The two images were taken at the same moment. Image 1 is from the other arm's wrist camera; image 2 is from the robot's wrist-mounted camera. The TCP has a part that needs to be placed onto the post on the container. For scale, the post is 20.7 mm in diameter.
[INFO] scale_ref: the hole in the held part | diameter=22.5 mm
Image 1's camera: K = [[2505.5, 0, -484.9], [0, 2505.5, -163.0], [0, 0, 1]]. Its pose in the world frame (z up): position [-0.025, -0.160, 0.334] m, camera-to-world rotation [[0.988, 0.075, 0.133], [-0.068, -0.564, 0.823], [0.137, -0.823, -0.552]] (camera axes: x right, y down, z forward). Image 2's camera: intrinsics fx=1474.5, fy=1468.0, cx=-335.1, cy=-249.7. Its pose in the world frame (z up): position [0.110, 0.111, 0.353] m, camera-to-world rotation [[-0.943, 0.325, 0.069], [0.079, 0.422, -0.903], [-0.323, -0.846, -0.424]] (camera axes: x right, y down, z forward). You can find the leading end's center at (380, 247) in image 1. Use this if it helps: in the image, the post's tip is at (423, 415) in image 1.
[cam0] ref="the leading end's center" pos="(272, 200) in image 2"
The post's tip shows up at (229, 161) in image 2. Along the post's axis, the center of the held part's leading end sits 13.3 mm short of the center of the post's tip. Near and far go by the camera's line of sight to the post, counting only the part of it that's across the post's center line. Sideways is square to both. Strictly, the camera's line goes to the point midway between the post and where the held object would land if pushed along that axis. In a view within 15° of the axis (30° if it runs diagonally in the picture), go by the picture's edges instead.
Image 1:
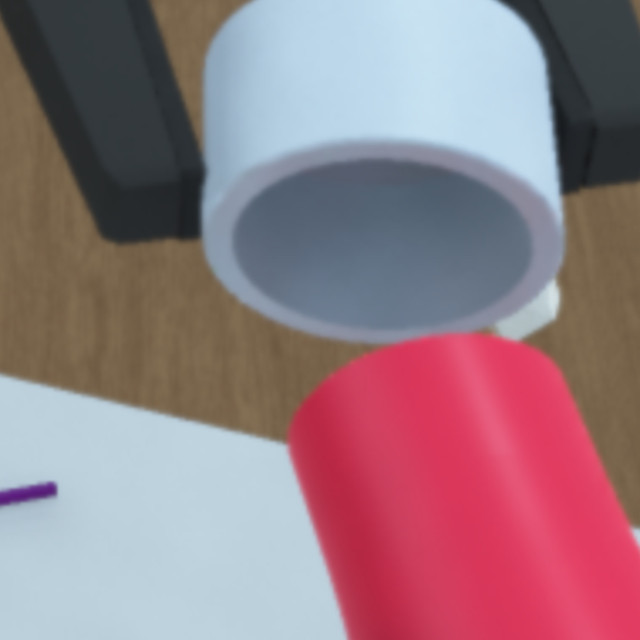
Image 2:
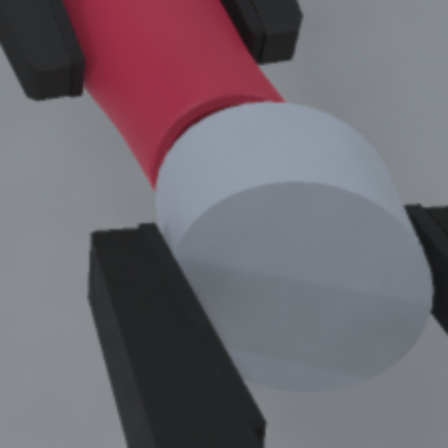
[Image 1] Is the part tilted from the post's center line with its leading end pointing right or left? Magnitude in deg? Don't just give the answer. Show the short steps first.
Leading end at (380, 247)
10 mm back along its center line: (375, 147)
If it were straight, that would be at (342, 152)
The difference has a component of 32.2 px right
At about 12.71 px/mm, that's 32.2 / 12.71 = 2.5 mm
Its back end leans asin(2.5 / 10) = 14° that way, so its leading end points left
Answer: Left, 14 deg

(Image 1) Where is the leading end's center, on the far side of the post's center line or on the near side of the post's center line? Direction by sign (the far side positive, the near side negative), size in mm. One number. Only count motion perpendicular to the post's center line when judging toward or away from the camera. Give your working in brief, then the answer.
Image 1: leading end at (380, 247), post at (423, 415)
Image 2: leading end at (272, 200), post at (229, 161)
Let g be the gap along the axis, d the offset away from image 1's camera, and s the offset to the right in image 1
s ≈ 1.5 mm
In image 1 it looks 13.0 mm out along the axis: 0.84 g - 0.54 d = 13.0
In image 2 it looks 6.1 mm out along the axis: 0.65 g + 0.49 d - 0.58 s = 6.1
Solving: g = 13.3 mm, d = -3.4 mm
Answer: -3.4
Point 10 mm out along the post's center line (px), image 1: (383, 310)
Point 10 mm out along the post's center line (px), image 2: (261, 208)
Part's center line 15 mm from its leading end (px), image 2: (294, 276)
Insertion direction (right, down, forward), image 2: [-0.04, -0.33, 0.95]
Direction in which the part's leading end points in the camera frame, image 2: [0.22, -0.28, 0.93]
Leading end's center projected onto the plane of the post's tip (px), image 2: (228, 137)
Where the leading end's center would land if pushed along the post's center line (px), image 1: (434, 385)
